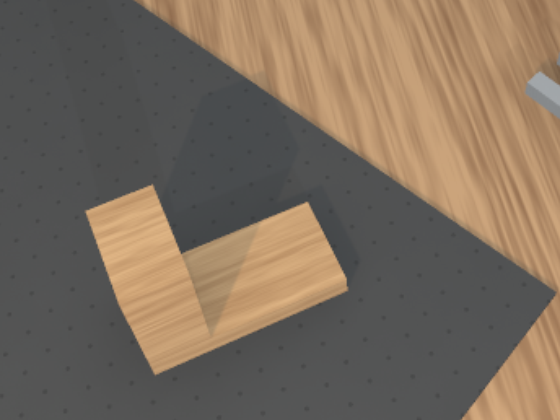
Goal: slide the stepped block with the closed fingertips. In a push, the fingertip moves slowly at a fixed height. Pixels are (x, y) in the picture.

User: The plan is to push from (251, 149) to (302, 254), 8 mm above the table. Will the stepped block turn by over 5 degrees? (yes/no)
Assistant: yes

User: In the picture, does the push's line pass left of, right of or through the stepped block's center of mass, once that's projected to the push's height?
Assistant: Right of it

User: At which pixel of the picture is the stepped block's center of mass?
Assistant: (185, 280)
